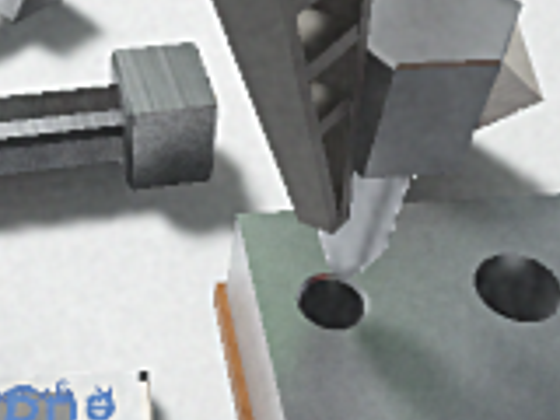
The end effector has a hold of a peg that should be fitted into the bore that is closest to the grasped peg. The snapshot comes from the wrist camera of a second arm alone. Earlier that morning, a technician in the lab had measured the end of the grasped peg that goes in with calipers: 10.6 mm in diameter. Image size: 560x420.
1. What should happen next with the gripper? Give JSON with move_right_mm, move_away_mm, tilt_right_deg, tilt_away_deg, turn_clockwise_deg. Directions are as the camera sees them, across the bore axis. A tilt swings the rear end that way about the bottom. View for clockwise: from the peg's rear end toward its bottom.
{"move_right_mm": -0.1, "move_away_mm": -0.1, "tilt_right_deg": 0, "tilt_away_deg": 0, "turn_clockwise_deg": 0}
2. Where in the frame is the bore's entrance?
(333, 301)
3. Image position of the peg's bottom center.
(344, 264)
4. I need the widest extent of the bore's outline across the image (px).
66
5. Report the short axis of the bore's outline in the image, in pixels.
49
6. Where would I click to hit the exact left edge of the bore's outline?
(301, 292)
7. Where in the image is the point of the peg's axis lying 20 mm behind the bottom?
(374, 167)
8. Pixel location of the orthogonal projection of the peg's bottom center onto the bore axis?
(344, 265)
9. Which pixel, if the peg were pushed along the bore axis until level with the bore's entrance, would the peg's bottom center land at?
(333, 300)
